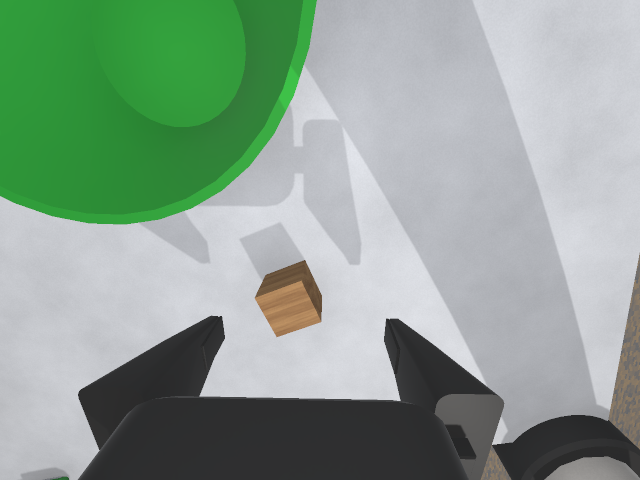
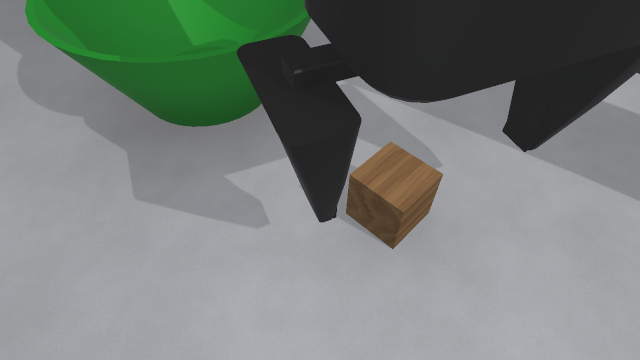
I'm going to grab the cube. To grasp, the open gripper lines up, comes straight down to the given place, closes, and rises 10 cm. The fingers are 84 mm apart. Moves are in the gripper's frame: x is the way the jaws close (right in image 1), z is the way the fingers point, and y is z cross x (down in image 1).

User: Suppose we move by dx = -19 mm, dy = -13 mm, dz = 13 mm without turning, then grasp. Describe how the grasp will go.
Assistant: It's held firmly, and lifts cleanly.

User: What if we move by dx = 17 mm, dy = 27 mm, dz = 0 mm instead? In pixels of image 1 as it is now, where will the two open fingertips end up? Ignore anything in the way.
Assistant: (260, 367) and (411, 370)

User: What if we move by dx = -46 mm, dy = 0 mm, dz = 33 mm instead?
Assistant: (172, 293) and (301, 295)
